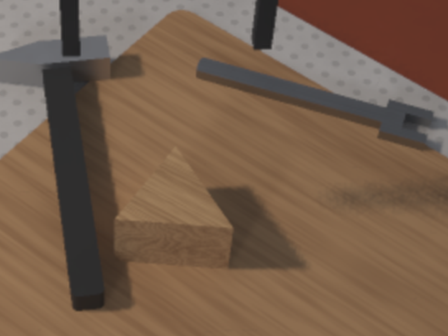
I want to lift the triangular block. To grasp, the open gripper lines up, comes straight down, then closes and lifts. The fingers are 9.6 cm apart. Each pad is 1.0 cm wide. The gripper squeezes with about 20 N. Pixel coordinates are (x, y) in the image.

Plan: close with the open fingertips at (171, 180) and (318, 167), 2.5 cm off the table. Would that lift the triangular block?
No
